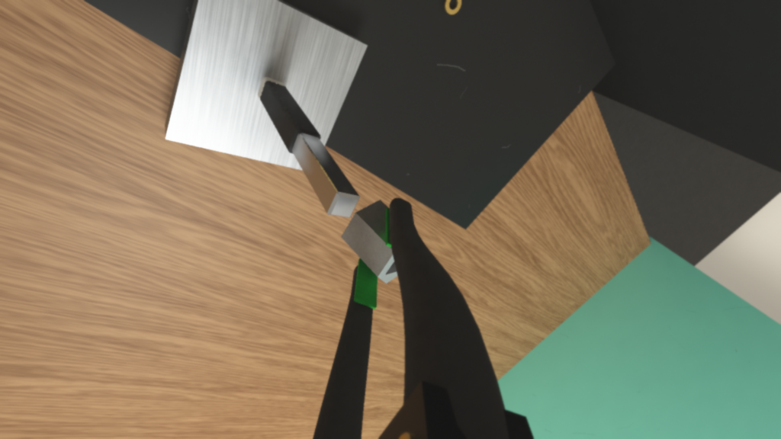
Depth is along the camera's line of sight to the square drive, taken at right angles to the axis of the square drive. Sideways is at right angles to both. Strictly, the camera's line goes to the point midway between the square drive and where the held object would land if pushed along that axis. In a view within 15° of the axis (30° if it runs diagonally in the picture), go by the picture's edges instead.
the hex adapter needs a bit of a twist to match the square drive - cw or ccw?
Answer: ccw

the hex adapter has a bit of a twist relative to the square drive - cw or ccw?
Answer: cw

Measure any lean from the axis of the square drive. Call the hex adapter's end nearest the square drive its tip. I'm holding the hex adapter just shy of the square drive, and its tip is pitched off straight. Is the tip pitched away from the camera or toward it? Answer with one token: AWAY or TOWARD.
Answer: TOWARD

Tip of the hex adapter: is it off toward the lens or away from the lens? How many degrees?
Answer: Toward the lens, 18°

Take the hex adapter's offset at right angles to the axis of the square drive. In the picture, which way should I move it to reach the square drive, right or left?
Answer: left

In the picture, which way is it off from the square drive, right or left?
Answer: right

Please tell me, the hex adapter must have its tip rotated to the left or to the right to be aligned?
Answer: To the right.
